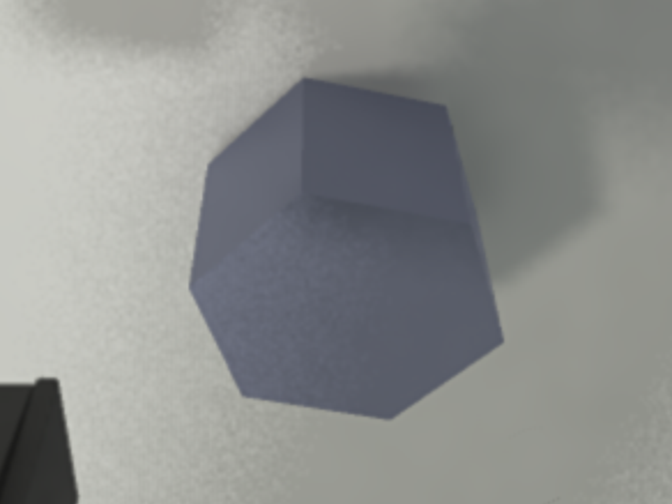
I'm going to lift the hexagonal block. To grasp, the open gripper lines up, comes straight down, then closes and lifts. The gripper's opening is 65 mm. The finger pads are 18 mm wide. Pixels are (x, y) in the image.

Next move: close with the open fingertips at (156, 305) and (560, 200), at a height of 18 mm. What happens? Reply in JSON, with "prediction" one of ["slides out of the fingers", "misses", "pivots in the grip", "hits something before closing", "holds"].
{"prediction": "holds"}
